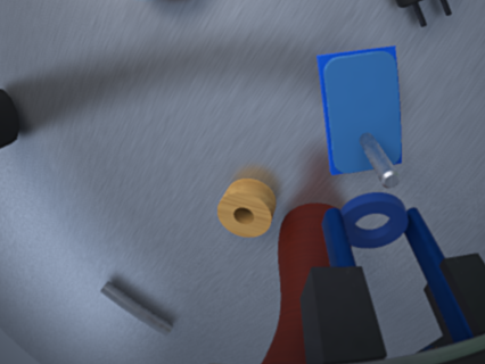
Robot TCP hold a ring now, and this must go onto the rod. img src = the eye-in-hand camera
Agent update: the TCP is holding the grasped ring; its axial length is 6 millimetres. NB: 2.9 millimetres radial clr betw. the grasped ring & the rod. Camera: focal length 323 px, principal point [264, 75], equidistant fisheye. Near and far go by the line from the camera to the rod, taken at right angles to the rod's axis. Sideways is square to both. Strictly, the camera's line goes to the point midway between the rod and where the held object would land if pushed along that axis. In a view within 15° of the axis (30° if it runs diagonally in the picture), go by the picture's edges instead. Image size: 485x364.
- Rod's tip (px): [391, 181]
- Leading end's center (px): [371, 217]
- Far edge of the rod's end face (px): [393, 186]
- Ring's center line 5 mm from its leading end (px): [373, 225]
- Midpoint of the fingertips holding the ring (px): [371, 218]
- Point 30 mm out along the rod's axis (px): [410, 213]
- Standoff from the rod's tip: 0.026 m
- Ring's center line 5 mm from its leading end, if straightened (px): [374, 223]
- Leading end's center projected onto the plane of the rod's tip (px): [360, 188]

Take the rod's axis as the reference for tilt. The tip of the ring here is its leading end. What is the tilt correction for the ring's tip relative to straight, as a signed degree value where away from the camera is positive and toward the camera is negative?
+7°

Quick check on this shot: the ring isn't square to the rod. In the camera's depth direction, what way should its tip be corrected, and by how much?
Away from the camera, 7°

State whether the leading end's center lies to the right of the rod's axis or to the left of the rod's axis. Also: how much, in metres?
0.015 m left

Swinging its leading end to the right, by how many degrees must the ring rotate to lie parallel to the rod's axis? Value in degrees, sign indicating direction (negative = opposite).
-10

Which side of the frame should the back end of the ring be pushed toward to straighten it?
Right
